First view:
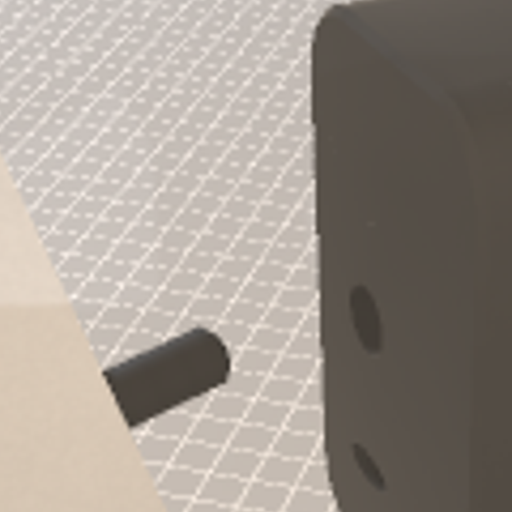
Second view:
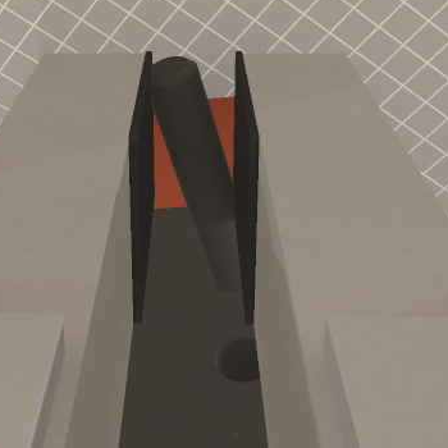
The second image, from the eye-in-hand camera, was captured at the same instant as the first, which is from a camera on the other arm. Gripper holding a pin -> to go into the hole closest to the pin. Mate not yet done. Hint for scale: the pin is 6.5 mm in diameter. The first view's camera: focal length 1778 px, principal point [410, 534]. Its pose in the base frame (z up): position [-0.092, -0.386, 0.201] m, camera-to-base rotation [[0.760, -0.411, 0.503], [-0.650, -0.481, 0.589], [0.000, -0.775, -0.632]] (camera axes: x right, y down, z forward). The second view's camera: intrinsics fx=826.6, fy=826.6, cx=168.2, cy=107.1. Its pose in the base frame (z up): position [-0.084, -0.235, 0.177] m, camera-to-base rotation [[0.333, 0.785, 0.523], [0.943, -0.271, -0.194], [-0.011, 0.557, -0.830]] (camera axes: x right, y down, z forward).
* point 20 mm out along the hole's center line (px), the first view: [193, 366]
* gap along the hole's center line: 17 mm
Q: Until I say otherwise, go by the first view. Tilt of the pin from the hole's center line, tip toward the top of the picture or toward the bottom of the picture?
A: up
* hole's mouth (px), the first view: [366, 319]
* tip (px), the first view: [218, 351]
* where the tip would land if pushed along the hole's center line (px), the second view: [243, 363]
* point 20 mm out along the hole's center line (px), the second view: [236, 259]
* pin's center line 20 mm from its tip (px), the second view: [198, 159]
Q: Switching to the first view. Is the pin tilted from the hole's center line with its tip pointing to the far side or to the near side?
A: far side
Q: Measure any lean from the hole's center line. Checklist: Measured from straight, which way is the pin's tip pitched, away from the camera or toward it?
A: The tip is pitched 6.5° away from the camera.
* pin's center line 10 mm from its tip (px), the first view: [136, 390]
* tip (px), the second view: [237, 279]
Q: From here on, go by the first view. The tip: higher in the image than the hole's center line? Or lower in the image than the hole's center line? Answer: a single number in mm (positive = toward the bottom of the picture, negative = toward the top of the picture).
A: -1
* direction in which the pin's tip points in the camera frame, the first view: [0.79, -0.44, 0.42]
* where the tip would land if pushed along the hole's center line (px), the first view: [365, 312]
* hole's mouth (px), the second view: [243, 358]
